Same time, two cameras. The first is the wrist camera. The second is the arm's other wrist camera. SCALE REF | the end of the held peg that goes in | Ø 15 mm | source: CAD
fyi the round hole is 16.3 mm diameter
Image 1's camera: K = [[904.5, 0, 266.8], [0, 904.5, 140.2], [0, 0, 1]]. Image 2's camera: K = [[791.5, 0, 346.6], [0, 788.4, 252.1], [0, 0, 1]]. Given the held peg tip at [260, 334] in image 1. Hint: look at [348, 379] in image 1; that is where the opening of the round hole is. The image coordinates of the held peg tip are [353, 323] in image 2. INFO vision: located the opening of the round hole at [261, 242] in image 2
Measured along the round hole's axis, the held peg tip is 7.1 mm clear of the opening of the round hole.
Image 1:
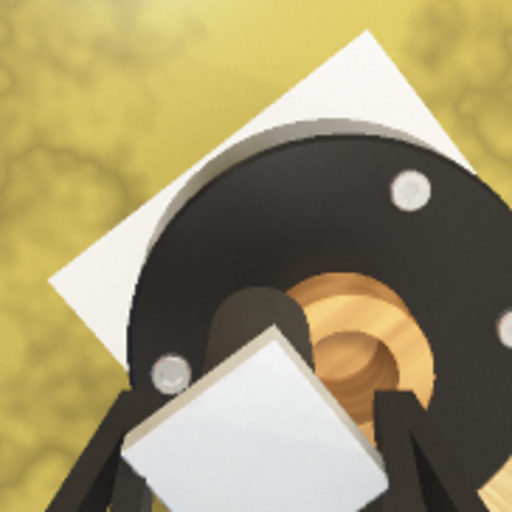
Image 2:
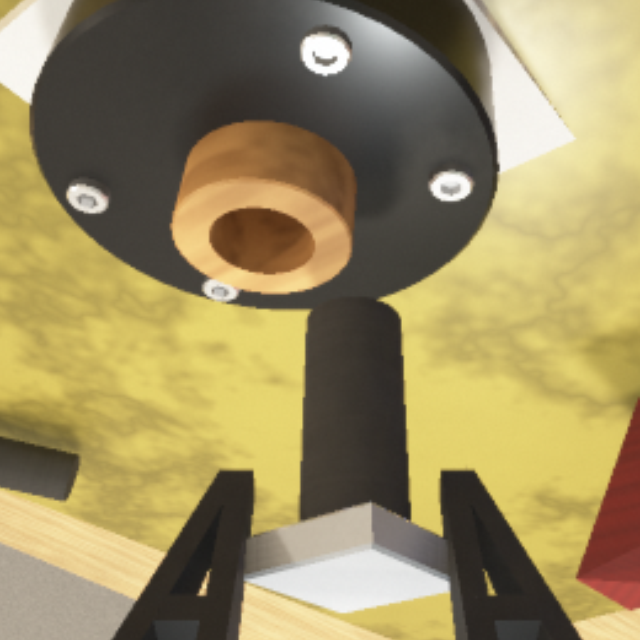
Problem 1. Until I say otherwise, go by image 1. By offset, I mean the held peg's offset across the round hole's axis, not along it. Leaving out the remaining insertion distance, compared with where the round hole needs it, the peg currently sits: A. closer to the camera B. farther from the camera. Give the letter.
A

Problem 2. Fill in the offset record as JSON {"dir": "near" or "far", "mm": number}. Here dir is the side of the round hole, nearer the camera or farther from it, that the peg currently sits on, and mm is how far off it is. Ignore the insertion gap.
{"dir": "near", "mm": 13.7}

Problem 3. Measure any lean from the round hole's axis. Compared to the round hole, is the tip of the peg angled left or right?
Right.
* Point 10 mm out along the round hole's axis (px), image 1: [358, 407]
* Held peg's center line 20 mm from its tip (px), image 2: [354, 441]
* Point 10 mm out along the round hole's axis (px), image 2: [253, 295]
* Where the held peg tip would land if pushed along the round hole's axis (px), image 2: [356, 286]
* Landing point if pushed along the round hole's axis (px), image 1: [257, 318]
